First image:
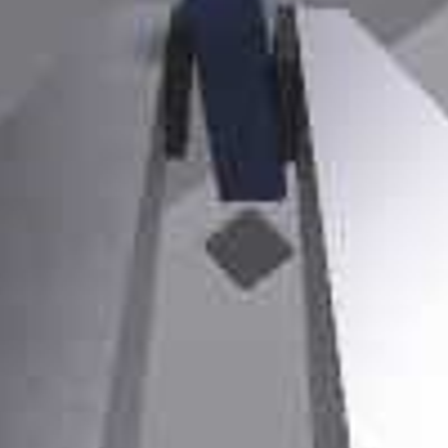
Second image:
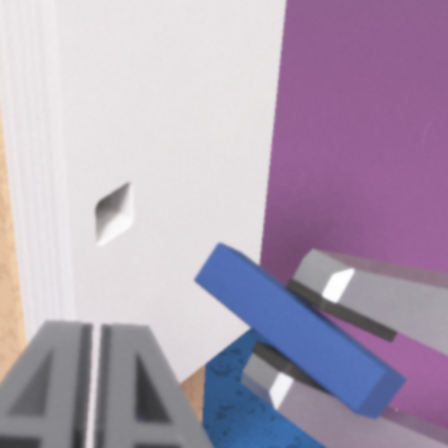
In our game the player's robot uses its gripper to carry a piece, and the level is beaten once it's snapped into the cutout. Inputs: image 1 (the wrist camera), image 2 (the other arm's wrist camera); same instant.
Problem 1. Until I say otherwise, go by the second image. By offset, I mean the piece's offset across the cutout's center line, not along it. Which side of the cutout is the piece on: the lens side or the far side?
the far side
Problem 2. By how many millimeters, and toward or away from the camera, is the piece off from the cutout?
3 mm away from the camera.
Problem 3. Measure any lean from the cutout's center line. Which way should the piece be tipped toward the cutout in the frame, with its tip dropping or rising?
dropping
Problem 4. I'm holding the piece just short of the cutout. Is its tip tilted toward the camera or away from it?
Away from the camera.
